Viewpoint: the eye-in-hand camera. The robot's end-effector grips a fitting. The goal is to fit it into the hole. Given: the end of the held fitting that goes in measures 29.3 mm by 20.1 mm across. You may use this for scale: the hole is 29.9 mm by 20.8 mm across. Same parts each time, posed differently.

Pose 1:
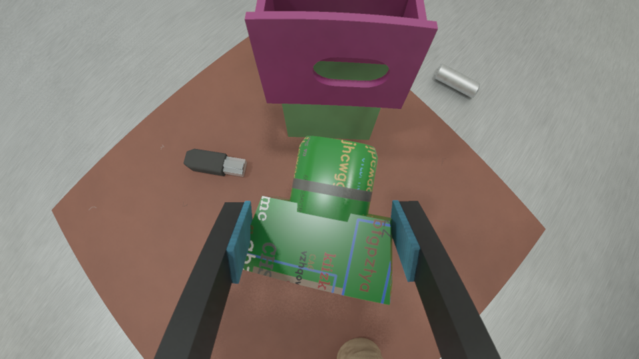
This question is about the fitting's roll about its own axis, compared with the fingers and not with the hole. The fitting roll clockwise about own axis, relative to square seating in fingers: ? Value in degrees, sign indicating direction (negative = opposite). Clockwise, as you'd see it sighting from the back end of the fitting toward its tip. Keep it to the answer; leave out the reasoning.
-14
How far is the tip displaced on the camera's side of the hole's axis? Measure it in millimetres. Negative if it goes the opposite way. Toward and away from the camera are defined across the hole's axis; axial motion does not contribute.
-5.4
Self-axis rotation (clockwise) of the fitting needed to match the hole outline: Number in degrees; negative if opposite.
+12
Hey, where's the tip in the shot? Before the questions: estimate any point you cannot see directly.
(340, 142)
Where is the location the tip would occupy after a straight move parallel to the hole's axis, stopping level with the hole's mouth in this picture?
(341, 80)

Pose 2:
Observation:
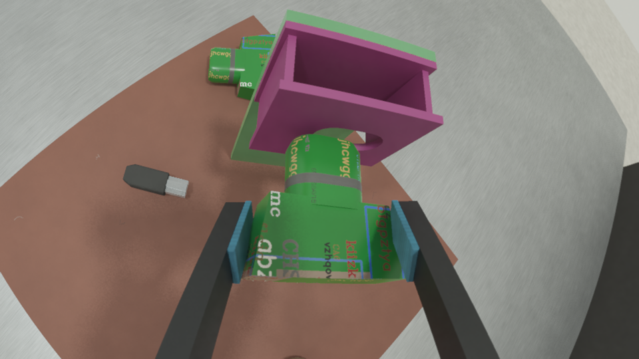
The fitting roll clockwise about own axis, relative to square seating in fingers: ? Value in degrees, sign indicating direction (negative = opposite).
+23
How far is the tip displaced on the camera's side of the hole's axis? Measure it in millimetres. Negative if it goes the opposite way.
+4.1
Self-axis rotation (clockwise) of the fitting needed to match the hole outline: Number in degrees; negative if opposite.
-4
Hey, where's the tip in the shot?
(322, 146)
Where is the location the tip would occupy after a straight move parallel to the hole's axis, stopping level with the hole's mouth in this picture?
(323, 135)

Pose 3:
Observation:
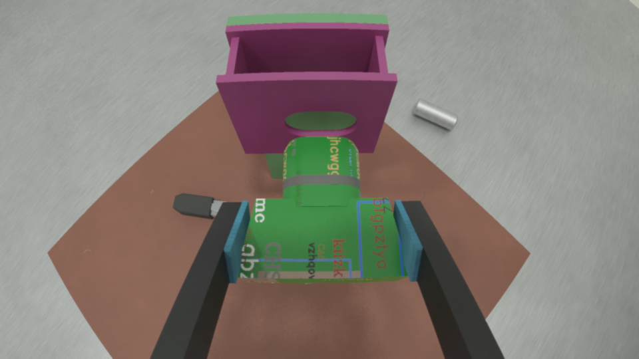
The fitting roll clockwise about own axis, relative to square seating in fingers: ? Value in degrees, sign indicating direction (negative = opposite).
0
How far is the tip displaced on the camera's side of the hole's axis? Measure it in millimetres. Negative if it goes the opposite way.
0.0
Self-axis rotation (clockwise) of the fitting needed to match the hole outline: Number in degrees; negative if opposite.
0
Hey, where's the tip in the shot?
(321, 146)
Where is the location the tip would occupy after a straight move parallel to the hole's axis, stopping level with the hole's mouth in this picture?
(320, 124)

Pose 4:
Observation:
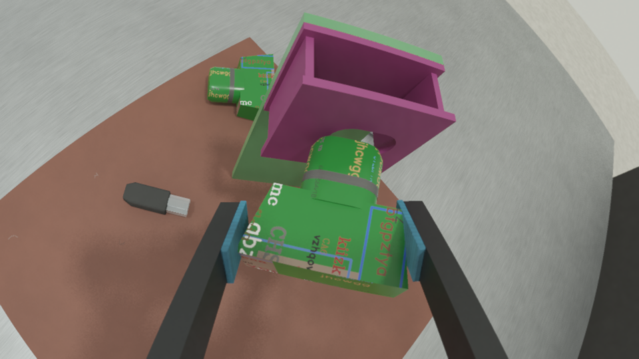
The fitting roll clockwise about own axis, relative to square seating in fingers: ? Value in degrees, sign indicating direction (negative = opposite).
+1
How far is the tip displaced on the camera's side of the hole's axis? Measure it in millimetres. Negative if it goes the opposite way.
+3.0
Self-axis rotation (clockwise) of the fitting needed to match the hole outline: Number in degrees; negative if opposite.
+21
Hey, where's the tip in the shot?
(347, 150)
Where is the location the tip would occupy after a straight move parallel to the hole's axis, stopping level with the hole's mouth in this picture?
(347, 140)

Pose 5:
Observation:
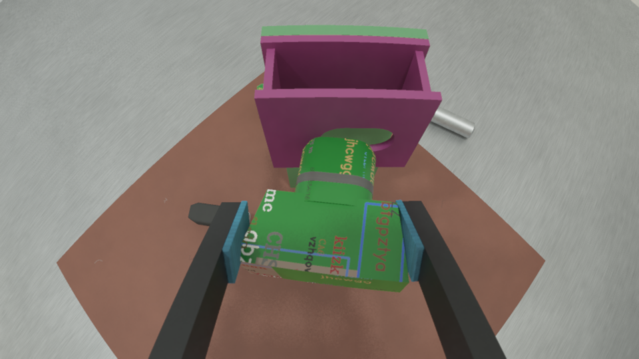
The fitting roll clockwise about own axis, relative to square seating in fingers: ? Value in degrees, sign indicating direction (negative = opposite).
-5
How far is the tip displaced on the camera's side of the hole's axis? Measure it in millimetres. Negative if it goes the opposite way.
-2.8
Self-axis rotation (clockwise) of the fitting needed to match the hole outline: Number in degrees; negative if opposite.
+6
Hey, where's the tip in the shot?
(340, 149)
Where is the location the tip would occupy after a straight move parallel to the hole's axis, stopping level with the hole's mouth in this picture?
(339, 144)

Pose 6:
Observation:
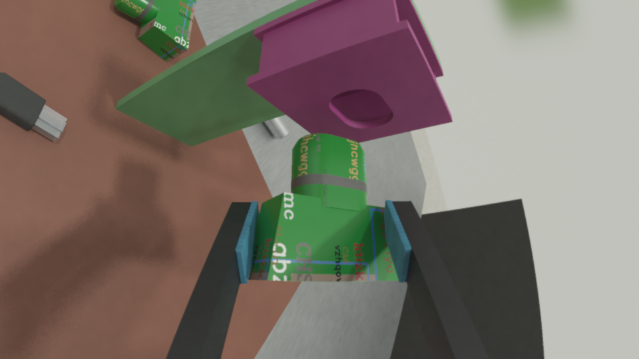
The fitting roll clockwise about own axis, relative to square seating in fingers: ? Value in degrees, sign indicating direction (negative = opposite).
+31
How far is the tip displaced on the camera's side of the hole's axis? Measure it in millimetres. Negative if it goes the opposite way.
-6.3
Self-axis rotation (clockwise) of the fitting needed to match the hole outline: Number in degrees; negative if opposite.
+28
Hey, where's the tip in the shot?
(329, 145)
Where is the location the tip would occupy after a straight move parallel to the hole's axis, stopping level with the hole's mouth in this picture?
(328, 119)

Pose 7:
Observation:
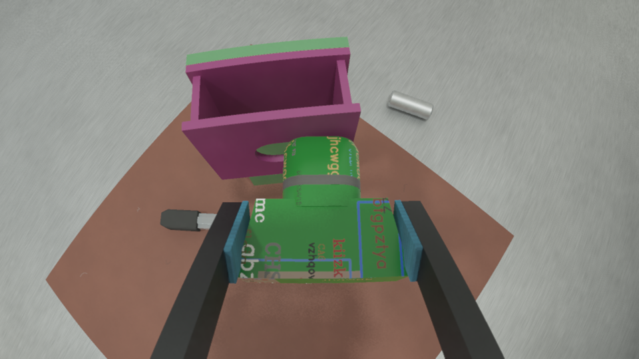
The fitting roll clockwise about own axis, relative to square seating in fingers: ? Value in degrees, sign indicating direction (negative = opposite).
0
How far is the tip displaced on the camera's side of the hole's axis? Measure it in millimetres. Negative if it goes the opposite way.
+6.2
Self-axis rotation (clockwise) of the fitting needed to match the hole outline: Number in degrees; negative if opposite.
0
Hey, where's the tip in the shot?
(321, 146)
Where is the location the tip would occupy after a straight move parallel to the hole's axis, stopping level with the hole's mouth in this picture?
(320, 143)

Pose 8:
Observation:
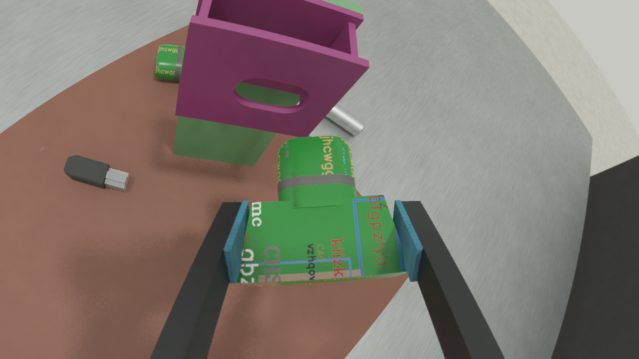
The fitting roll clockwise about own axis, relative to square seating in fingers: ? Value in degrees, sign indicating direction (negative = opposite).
0
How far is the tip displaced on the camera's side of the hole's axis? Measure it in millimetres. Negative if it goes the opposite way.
-10.2
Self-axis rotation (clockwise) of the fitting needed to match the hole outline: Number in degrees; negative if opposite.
+24
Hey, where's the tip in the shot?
(313, 146)
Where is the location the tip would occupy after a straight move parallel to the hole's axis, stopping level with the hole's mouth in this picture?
(313, 111)
